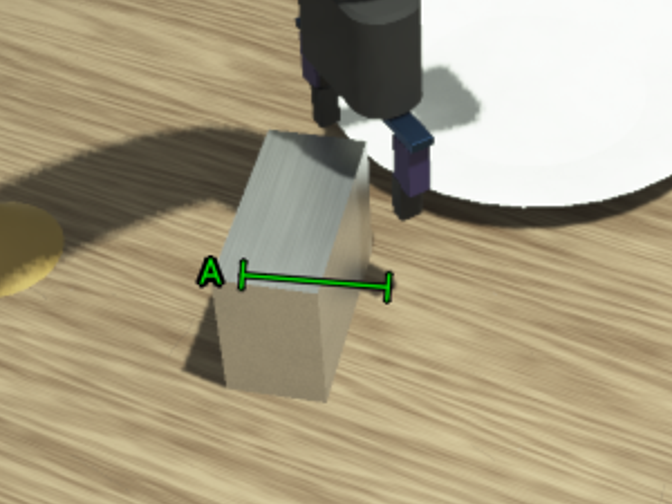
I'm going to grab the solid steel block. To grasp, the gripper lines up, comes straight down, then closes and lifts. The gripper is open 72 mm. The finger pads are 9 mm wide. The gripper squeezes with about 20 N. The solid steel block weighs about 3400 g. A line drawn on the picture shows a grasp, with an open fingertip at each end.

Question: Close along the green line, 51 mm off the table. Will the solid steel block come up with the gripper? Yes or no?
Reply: No
